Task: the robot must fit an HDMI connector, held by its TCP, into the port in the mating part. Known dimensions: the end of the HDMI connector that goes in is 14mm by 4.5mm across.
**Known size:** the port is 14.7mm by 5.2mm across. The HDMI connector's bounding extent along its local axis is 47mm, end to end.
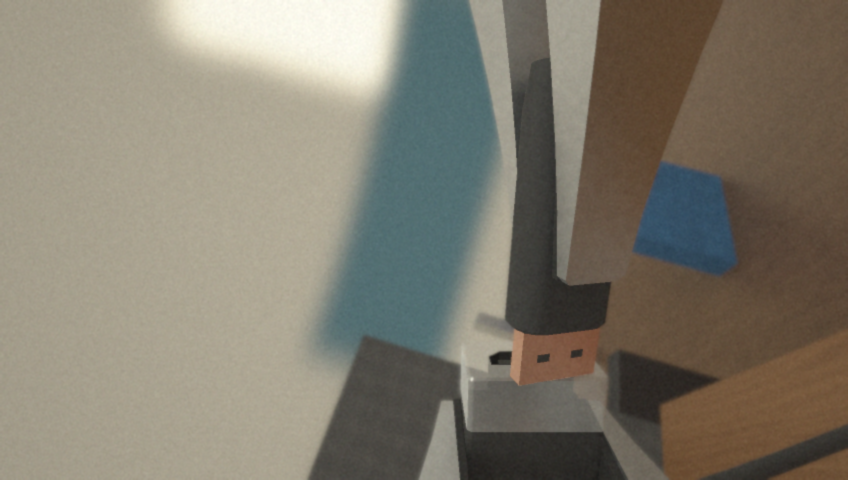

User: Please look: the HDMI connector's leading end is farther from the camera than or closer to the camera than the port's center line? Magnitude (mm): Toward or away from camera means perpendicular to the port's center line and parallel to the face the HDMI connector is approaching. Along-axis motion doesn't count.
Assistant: 6.3 mm closer
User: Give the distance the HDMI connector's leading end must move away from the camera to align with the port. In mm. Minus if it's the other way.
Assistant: 6.3
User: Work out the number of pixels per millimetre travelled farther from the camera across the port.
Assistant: 2.6
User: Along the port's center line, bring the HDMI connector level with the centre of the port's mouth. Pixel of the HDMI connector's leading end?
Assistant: x=548, y=378
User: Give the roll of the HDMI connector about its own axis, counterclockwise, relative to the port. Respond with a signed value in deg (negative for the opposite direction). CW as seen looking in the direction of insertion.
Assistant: 18
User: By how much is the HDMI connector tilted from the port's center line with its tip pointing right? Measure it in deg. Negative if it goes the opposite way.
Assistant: -2
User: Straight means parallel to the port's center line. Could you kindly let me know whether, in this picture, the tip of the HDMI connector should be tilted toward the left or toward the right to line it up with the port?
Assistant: The tip should be tilted toward the right.
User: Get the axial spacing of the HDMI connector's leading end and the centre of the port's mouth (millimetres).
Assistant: 1.0
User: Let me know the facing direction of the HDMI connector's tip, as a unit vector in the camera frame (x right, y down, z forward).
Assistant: [-0.04, 0.97, 0.23]
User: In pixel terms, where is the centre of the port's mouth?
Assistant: x=529, y=357
